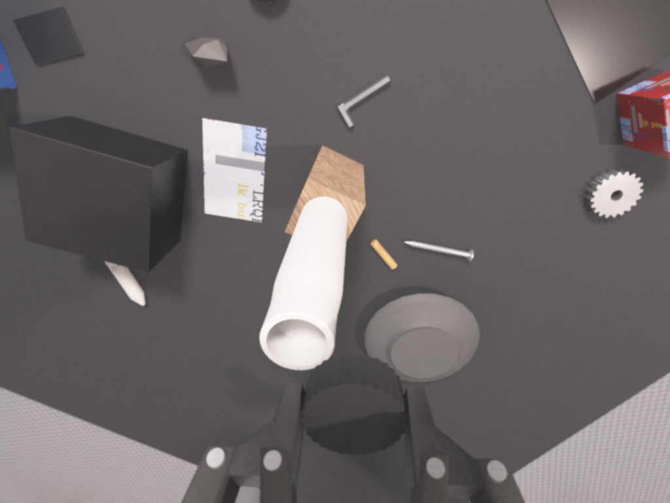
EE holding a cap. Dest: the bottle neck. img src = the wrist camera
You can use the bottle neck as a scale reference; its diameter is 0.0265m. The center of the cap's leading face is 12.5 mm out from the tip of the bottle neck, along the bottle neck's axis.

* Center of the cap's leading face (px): [353, 389]
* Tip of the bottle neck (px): [296, 343]
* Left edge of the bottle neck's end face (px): [260, 339]
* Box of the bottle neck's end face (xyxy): [261, 314, 332, 369]
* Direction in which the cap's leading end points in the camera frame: [0.05, -0.46, 0.89]
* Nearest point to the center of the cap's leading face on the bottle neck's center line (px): [290, 370]
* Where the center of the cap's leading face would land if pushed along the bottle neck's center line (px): [354, 361]

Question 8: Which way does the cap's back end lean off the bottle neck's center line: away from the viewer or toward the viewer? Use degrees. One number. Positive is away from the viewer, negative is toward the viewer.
0

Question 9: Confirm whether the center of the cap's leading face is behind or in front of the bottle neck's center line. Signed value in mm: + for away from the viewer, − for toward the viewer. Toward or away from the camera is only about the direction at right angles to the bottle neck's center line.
5.6

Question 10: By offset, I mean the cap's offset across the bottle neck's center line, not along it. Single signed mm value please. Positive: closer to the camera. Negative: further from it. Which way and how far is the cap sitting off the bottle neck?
-5.6
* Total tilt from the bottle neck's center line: 1°
